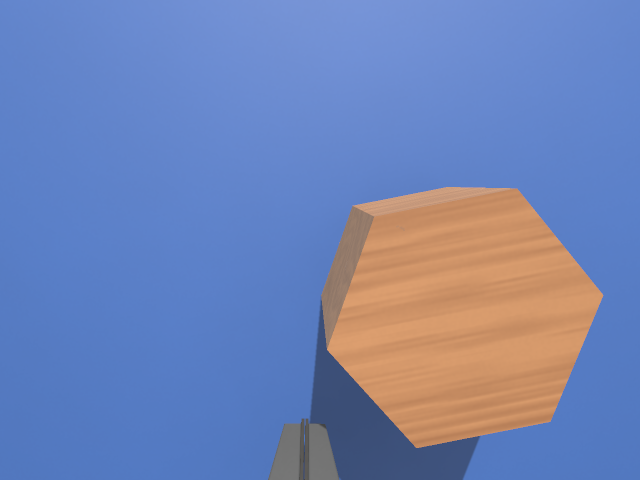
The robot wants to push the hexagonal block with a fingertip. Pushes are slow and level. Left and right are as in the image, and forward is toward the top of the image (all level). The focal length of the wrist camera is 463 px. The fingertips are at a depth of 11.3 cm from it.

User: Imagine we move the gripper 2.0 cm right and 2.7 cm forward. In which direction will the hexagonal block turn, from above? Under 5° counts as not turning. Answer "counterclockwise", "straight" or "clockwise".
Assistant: straight
